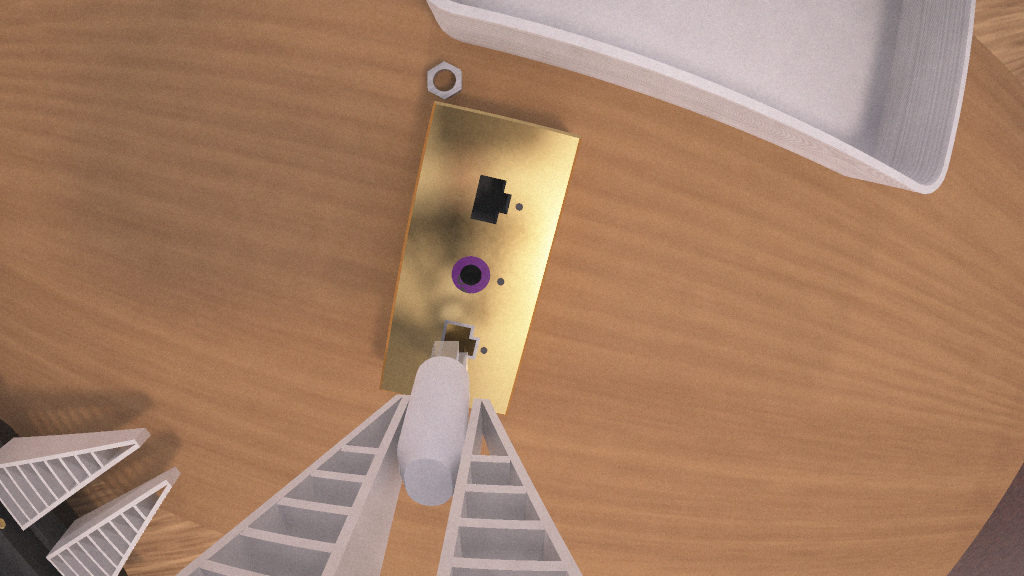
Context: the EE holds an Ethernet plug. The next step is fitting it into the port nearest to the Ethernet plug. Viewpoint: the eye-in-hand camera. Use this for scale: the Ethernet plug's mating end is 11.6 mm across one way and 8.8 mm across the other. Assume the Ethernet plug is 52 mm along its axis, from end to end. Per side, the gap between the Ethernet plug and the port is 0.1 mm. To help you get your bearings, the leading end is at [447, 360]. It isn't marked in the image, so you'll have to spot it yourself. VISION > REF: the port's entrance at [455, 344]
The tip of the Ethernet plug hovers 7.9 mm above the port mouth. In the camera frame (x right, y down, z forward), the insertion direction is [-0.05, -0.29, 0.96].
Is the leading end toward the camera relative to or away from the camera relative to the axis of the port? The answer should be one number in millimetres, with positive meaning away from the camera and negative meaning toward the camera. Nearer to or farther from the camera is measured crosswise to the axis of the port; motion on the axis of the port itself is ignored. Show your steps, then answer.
Leading end at [447, 360], port at [455, 344]
Gap along the axis ≈ 7.9 mm
Pushed straight in, it lands at [449, 348]
Its miss has a component of 4.7 px away from the camera
Scale that way ≈ 3.14 px/mm
Offset = 4.7 / 3.14 = 1.5 mm
So: 1.5
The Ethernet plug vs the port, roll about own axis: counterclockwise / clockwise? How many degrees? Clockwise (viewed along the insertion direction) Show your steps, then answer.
Across its leading end, its midline runs from [431, 360] to [463, 360]
Matched to the port, that would run from [431, 356] to [463, 363]
So it's rolled about 13° counterclockwise
So: counterclockwise, 13°
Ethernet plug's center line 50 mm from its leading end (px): [429, 475]
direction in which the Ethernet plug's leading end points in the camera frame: [-0.05, -0.30, 0.95]
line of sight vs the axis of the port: 24°
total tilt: 0°
